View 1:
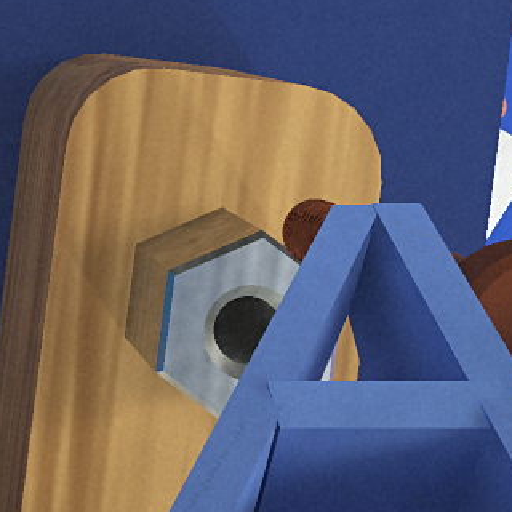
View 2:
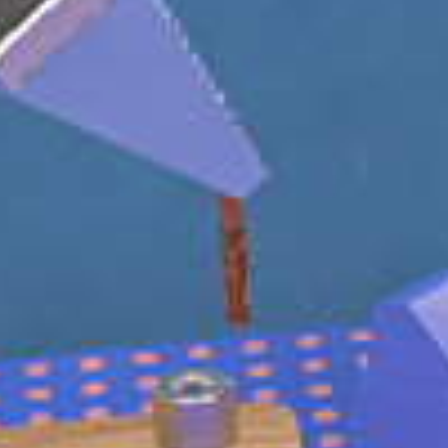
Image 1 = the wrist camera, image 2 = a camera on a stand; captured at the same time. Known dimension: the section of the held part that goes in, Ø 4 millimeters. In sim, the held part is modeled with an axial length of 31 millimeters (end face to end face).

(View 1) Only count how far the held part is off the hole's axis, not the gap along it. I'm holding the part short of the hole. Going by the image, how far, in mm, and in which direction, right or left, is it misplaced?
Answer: 1.0 mm, right
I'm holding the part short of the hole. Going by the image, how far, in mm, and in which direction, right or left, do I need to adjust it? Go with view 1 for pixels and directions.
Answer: 1.0 mm, left
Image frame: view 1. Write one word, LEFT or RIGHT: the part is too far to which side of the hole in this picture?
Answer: RIGHT
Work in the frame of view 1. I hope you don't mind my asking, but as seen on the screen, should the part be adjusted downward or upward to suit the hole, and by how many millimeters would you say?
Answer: Downward, 8.2 mm
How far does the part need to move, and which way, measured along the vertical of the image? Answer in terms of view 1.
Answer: 8.2 mm toward the bottom
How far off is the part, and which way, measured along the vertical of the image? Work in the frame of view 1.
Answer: 8.2 mm toward the top
